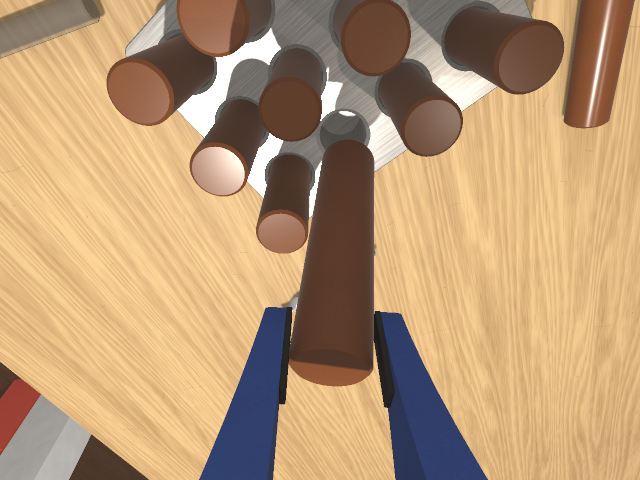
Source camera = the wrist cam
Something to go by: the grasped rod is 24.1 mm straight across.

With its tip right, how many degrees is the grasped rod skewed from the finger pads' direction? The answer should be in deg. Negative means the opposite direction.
5
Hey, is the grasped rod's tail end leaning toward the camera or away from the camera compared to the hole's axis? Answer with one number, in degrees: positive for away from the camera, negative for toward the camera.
10
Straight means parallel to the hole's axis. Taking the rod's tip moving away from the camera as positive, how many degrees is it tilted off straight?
-10°
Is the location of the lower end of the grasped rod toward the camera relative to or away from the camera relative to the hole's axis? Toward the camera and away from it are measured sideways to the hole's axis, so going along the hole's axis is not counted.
toward
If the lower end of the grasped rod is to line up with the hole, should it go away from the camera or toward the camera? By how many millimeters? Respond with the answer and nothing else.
away, 2 mm
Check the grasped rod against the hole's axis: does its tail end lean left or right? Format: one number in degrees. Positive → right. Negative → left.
-8
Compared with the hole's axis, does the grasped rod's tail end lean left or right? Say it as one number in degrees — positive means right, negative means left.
-8
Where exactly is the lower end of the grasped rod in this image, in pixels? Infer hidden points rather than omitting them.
(348, 161)
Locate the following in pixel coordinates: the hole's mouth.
(343, 136)
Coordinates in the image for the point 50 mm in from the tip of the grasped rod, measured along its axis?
(341, 235)
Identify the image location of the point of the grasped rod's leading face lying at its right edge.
(371, 158)
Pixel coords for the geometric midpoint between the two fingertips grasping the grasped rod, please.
(332, 316)
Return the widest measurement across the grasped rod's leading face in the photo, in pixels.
46 px
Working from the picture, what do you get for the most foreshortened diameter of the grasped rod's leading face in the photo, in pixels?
39 px
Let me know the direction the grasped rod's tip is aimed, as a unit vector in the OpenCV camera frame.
[0.09, -0.71, 0.70]
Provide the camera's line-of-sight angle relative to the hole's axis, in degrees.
19 degrees
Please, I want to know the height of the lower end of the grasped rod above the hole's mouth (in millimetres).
41 mm
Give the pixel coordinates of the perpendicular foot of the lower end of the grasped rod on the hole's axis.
(347, 165)
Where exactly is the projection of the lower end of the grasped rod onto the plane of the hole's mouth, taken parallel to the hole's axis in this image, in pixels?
(343, 132)
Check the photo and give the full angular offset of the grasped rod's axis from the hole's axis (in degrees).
12 degrees
